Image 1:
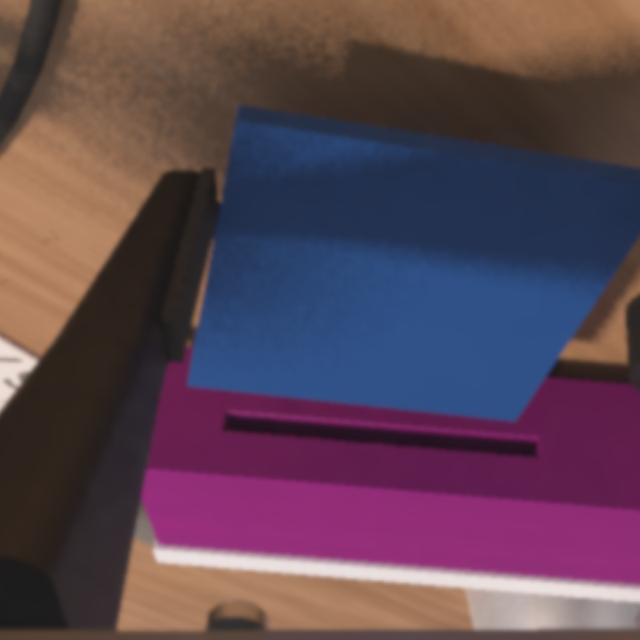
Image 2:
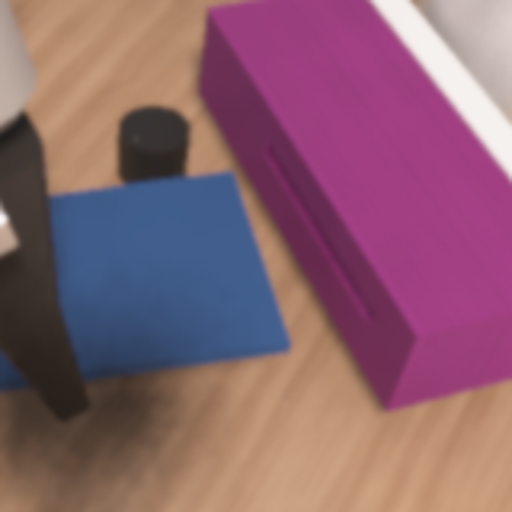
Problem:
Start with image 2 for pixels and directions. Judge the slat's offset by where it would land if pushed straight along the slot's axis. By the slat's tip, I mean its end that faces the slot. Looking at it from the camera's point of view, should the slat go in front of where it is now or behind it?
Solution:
behind
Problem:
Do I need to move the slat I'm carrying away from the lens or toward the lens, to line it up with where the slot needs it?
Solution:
I need to move it away from the lens.
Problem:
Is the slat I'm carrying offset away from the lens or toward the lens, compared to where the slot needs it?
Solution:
It's offset toward the lens.
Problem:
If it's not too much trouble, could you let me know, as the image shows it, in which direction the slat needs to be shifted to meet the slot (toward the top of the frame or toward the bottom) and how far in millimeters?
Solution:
Toward the top of the frame, 3 mm
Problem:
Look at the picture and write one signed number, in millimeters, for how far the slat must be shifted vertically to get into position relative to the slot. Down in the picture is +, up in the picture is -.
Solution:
-3 mm
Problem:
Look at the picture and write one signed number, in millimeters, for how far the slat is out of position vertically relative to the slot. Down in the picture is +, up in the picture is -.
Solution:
+3 mm
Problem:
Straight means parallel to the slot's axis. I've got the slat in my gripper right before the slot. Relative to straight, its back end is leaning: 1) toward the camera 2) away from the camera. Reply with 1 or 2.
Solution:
2
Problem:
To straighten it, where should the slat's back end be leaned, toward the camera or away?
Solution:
It should be leaned toward the camera.
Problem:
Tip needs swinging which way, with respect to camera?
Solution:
Away from the camera.
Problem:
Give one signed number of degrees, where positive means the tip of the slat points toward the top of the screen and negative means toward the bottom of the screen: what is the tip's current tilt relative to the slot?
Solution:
-5
